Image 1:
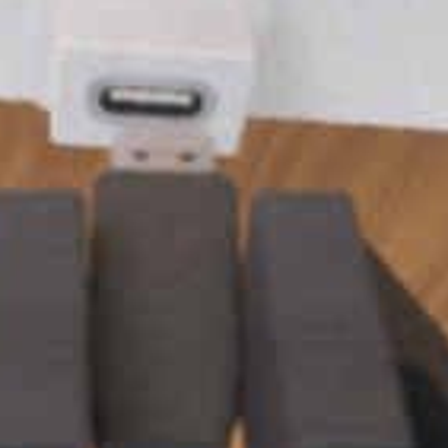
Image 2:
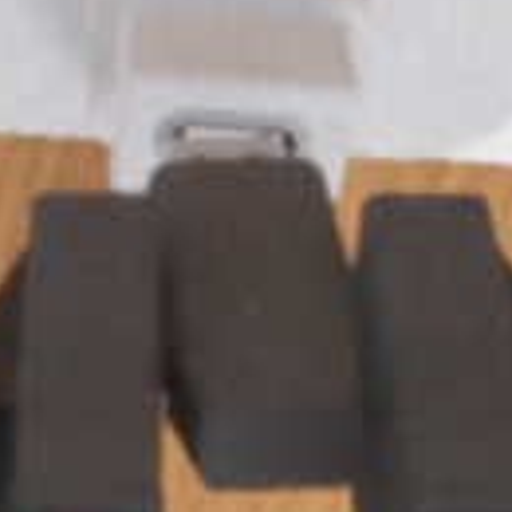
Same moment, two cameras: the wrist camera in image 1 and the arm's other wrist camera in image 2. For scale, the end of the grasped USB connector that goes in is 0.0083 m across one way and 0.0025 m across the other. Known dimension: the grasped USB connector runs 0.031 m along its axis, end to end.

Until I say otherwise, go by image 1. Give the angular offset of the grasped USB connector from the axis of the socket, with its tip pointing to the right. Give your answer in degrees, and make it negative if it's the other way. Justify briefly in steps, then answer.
Tip at [163, 138]
20 mm back along its center line: [163, 332]
If it were straight, that would be at [179, 305]
The difference has a component of 18.6 px to the left
At about 13.92 px/mm, that's 18.6 / 13.92 = 1.3 mm
Its back end leans asin(1.3 / 20) = 4° that way, so its tip points to the right
Answer: +4
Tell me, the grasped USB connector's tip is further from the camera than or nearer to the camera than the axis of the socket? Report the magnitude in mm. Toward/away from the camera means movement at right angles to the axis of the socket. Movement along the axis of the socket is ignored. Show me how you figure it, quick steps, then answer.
Image 1: tip at [163, 138], socket at [151, 102]
Image 2: tip at [223, 150], socket at [233, 142]
Let g be the gap along the axis, d the offset away from image 1's camera, and s the offset to the right in image 1
s ≈ 0.7 mm
In image 1 it looks 3.0 mm out along the axis: 0.58 g + 0.82 d = 3.0
In image 2 it looks 0.4 mm out along the axis: 0.62 g - 0.79 d + 0.02 s = 0.4
Solving: g = 2.8 mm, d = 1.7 mm
Answer: Further, 1.7 mm
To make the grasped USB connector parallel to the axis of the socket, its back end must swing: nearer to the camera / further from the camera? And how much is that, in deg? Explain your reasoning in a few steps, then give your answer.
If it were straight, the grasped USB connector would be seen about 37° from end-on
It's seen about 45° from end-on
Its back end leans 45 - 37 = 8° further from the camera, so its tip points nearer to the camera
Answer: Nearer, 8 degrees
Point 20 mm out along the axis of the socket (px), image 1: [165, 262]
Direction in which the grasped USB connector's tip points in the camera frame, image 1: [0.05, -0.78, 0.63]
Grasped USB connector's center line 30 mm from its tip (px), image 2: [278, 435]
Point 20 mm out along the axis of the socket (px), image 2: [248, 347]
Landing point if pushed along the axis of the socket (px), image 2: [221, 124]
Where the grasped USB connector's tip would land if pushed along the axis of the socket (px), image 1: [161, 117]
